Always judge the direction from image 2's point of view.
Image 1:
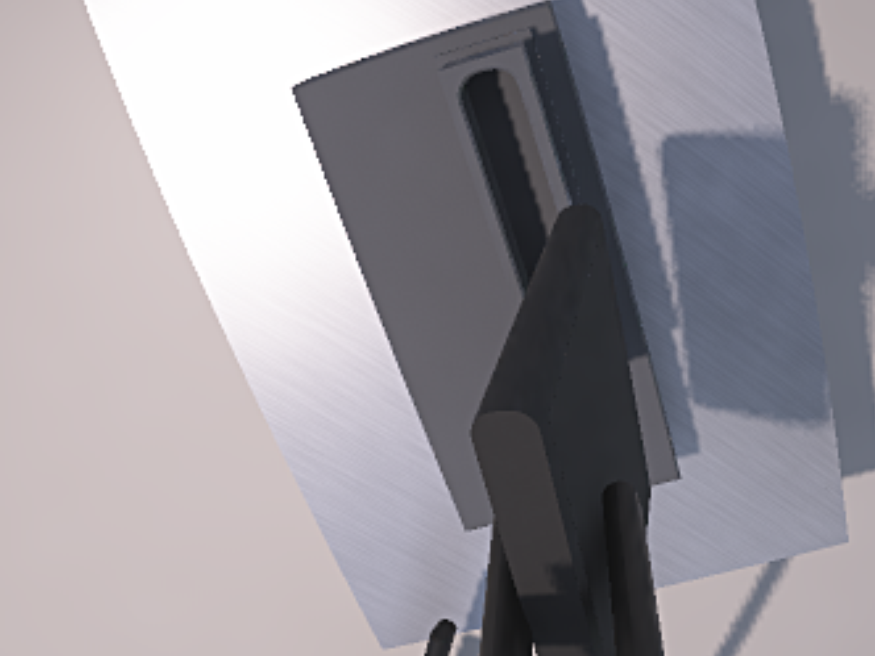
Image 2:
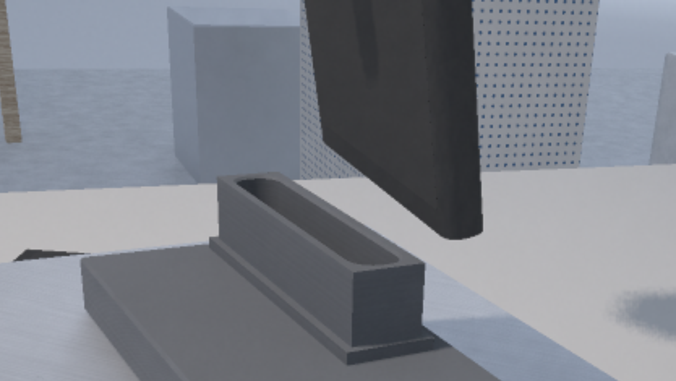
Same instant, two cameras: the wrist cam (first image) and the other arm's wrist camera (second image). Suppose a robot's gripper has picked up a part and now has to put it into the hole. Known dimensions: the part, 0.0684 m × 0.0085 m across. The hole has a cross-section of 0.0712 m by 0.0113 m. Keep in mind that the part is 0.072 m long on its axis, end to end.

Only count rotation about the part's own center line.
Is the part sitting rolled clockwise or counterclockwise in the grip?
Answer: clockwise
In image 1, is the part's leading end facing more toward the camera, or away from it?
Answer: away
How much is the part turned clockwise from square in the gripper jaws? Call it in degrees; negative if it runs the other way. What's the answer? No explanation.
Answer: +5
